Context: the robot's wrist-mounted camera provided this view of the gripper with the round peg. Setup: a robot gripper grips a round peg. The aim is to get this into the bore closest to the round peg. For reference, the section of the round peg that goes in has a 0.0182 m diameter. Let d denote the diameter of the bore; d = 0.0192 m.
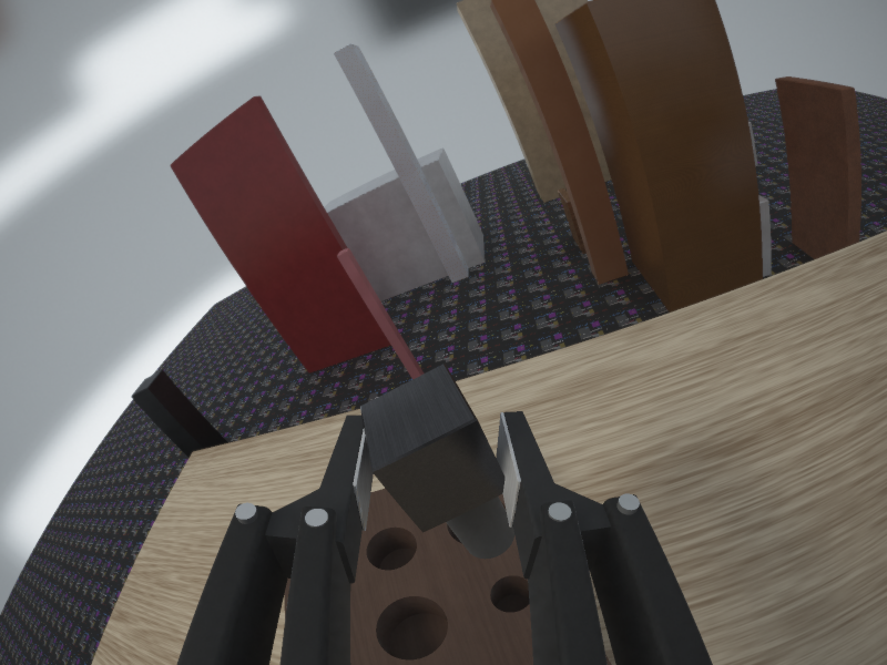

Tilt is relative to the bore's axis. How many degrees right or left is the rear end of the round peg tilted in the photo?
11° left.
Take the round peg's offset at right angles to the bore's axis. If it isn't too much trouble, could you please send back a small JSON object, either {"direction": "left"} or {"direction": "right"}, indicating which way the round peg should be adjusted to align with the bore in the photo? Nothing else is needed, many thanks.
{"direction": "right"}
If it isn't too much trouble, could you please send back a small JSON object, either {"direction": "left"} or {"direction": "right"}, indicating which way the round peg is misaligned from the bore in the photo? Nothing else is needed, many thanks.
{"direction": "left"}
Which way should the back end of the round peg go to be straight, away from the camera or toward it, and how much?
Away from the camera, 2 degrees.
